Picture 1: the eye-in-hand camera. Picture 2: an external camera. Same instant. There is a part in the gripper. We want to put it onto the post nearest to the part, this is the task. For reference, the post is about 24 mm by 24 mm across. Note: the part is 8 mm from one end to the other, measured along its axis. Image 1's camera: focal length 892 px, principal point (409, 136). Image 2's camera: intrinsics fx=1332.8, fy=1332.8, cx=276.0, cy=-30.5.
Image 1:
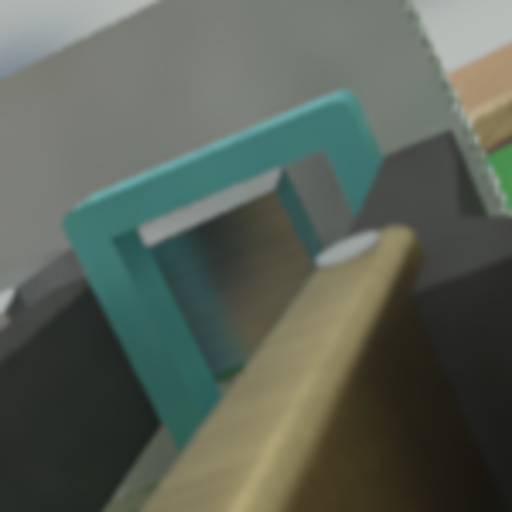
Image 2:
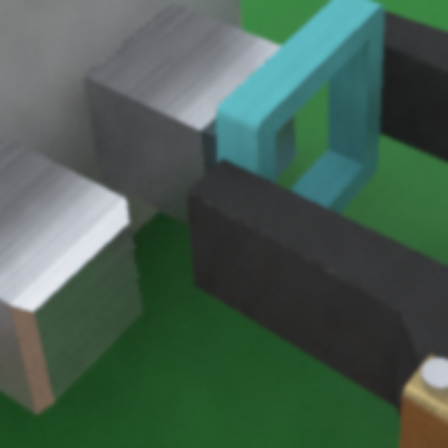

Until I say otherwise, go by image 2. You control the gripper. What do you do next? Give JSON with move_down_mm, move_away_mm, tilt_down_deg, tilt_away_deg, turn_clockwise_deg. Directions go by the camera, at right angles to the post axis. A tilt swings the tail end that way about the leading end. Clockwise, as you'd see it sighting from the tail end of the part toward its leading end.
{"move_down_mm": 3.9, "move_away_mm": -4.0, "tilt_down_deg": 1, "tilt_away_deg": -2, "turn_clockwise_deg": -2}
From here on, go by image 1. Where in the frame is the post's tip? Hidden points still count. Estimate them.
(241, 285)
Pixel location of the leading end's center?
(277, 275)
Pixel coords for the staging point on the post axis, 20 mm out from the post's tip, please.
(193, 351)
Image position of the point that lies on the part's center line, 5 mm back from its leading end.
(270, 289)
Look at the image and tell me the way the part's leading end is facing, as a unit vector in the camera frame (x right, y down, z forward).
[0.04, -0.20, 0.98]
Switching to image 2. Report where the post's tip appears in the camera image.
(260, 147)
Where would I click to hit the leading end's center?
(284, 133)
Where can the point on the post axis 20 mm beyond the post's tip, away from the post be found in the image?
(360, 194)
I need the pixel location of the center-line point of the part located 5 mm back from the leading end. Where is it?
(309, 144)
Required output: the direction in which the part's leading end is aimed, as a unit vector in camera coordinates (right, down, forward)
[-0.83, -0.30, 0.47]
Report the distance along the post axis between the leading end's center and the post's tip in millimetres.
1.0 mm
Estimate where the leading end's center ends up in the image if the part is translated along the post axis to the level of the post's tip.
(279, 131)
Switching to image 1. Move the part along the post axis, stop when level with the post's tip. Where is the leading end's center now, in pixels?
(279, 272)
